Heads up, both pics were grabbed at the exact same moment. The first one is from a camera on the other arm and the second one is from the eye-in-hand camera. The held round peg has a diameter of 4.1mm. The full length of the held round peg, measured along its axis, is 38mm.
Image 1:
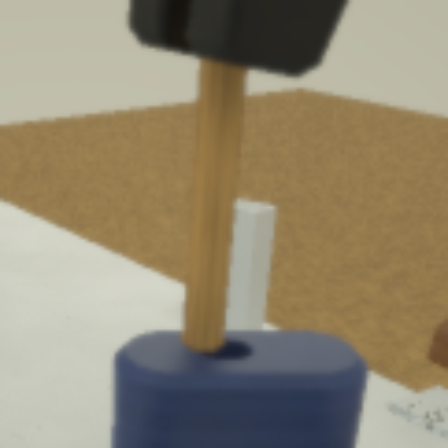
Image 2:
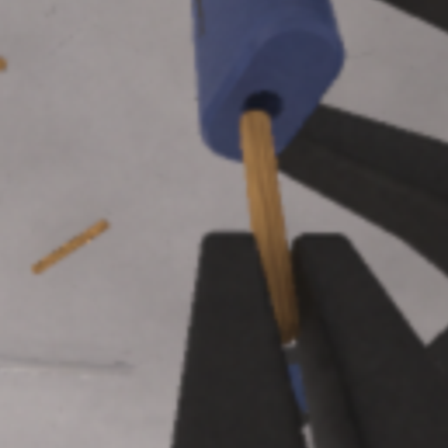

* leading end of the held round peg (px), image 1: (202, 347)
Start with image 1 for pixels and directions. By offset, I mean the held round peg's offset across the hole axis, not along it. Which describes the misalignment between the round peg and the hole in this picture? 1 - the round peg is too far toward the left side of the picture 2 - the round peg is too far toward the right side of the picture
1
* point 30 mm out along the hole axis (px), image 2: (287, 270)
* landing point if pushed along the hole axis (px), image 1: (202, 348)
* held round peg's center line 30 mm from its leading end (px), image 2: (275, 282)
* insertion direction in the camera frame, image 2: [0.01, -0.70, 0.71]
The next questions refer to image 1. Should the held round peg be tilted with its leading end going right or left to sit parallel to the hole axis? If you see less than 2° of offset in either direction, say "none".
none
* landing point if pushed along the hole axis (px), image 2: (254, 119)
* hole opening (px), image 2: (262, 107)
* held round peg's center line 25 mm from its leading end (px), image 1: (222, 74)
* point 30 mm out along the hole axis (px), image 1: (254, 11)
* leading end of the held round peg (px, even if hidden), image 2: (254, 120)
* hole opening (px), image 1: (225, 349)
